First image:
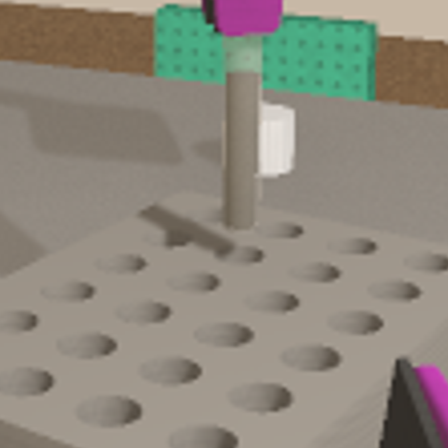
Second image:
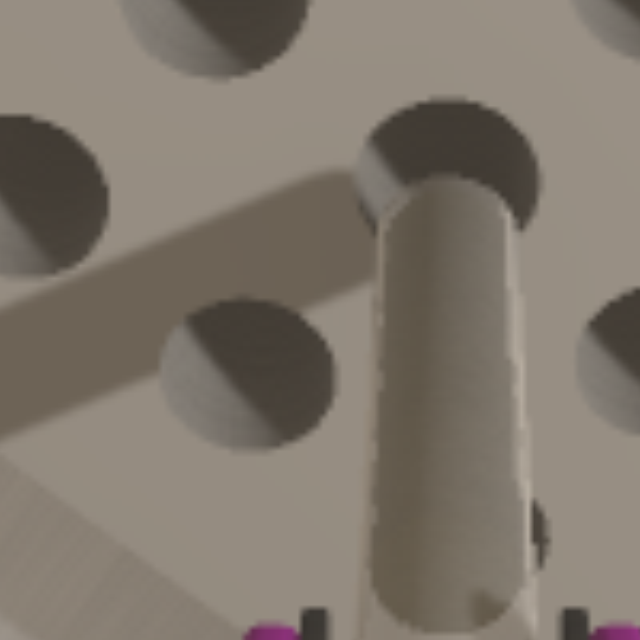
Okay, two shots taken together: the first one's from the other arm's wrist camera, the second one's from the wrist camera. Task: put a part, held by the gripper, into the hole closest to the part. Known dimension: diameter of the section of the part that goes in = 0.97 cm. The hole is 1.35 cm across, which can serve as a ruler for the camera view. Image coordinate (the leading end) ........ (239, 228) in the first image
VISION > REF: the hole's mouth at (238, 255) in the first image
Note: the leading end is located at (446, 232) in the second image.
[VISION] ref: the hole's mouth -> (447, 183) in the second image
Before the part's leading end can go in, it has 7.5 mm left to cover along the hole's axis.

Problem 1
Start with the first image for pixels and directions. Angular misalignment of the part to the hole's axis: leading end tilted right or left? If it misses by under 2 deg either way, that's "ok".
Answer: ok
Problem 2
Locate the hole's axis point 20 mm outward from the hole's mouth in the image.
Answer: (240, 182)
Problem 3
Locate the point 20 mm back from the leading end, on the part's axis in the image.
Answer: (241, 153)
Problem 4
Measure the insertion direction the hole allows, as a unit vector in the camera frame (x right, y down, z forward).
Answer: [0.03, 0.97, 0.26]
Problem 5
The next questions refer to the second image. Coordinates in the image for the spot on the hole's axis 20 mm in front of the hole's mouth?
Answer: (447, 322)
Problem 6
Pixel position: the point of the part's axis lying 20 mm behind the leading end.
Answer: (446, 381)
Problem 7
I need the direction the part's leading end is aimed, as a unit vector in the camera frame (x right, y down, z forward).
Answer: [0.00, -0.43, 0.90]
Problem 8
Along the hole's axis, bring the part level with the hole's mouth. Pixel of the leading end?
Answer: (446, 183)
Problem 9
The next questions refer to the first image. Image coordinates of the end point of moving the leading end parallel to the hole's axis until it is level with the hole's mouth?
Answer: (238, 254)
